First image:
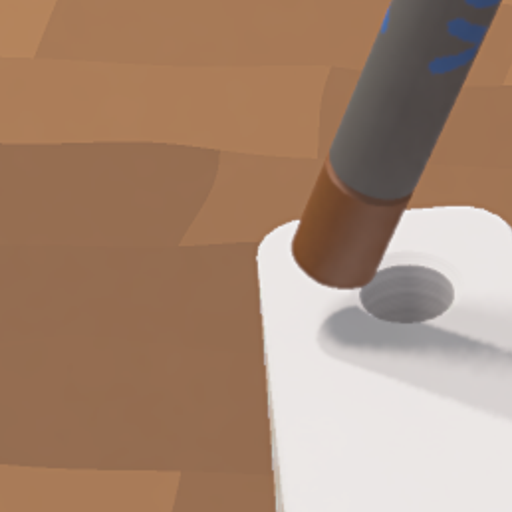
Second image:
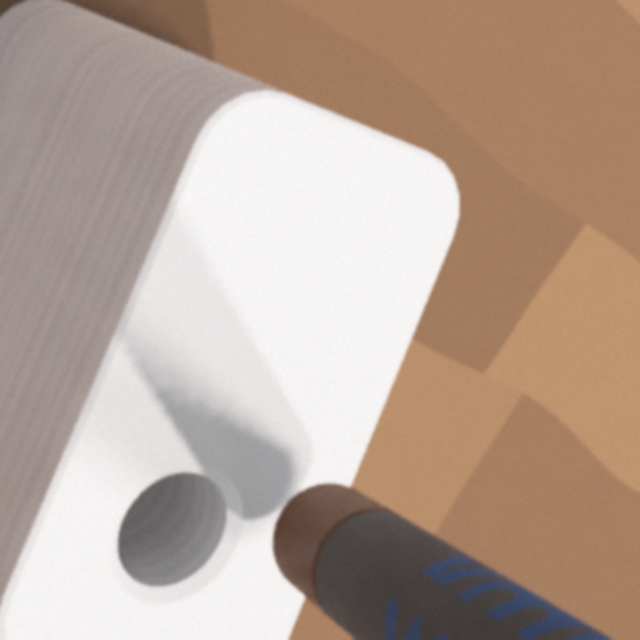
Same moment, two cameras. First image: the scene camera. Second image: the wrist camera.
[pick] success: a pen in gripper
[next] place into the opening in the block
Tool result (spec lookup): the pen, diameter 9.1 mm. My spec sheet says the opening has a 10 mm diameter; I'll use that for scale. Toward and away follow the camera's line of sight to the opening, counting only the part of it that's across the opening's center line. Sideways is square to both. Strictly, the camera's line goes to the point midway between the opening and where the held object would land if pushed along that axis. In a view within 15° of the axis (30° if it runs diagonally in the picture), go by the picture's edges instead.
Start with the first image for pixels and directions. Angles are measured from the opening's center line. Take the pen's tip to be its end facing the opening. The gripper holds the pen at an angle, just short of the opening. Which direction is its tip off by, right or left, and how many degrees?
Left, 20 degrees

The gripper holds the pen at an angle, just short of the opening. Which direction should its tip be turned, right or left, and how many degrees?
Right, 20 degrees

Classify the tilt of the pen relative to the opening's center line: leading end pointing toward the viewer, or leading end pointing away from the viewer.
away

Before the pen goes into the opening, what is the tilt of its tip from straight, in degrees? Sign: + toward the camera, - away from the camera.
-7°

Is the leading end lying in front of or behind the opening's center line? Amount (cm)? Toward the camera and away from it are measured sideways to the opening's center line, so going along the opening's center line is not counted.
in front, 0.5 cm

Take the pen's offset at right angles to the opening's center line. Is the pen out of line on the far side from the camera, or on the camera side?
On the camera side, 5 mm.

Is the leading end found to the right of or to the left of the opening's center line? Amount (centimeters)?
left, 0.8 cm
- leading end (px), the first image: [331, 263]
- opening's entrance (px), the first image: [406, 286]
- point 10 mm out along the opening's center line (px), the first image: [405, 209]
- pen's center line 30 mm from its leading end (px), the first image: [429, 38]
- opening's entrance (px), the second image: [178, 534]
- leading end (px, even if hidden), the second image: [322, 536]
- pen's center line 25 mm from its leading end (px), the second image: [424, 608]
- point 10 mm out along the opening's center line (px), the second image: [236, 586]
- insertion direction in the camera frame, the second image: [-0.59, -0.19, 0.79]
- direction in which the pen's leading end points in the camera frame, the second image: [-0.37, 0.06, 0.93]
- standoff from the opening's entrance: 0.7 cm
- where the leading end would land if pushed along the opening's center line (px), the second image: [277, 500]
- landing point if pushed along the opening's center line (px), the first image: [333, 320]

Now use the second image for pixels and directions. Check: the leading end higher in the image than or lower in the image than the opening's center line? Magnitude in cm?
higher, 0.7 cm

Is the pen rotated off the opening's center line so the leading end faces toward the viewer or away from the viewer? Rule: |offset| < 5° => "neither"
away

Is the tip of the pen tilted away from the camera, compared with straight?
Yes

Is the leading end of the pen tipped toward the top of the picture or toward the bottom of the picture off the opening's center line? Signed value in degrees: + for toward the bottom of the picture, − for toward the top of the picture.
0

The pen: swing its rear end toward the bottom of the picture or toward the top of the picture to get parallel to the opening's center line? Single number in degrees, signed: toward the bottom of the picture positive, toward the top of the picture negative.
0
